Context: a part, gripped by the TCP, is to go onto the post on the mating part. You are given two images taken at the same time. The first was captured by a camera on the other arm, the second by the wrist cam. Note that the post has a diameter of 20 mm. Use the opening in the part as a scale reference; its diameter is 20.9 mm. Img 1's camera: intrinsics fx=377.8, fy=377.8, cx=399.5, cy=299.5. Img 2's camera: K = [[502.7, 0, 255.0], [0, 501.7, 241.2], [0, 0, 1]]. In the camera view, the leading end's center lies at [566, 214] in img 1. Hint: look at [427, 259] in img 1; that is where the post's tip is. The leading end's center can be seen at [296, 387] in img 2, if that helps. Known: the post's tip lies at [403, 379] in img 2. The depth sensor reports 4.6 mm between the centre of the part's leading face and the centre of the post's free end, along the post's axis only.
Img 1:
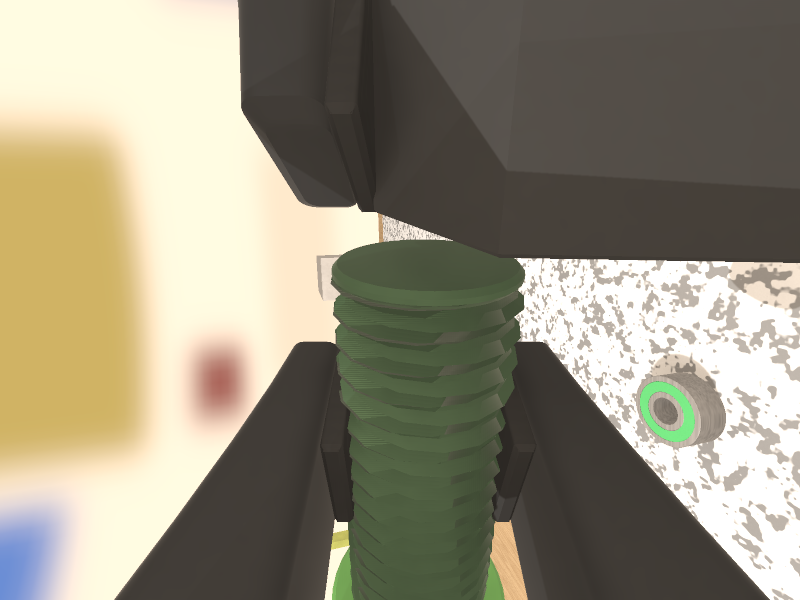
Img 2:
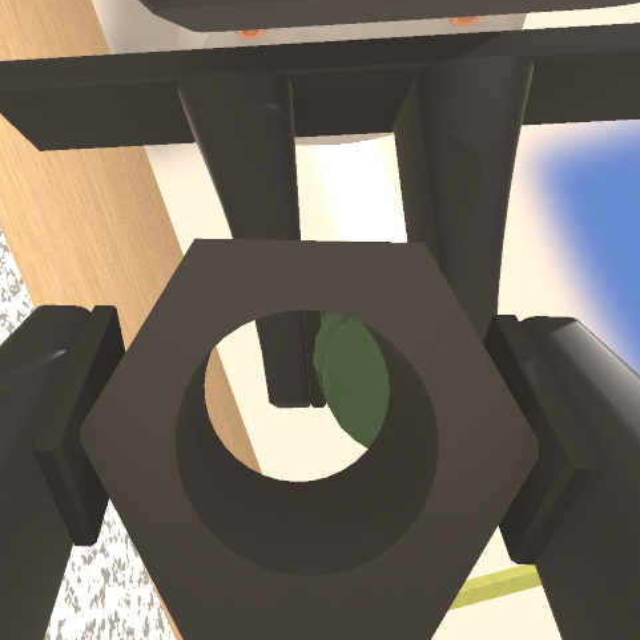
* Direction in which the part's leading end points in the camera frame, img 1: [0.00, 0.93, 0.38]
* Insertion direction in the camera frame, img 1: [0.00, 0.93, 0.38]
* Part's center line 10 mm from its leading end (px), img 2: [300, 414]
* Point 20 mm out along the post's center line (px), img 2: [466, 436]
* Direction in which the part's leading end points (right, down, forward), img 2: [0.04, 0.04, 1.00]
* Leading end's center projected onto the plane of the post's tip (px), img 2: [294, 378]
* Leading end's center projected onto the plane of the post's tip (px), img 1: [559, 261]
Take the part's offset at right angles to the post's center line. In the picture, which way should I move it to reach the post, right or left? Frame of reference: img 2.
right
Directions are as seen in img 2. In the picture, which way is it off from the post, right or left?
left
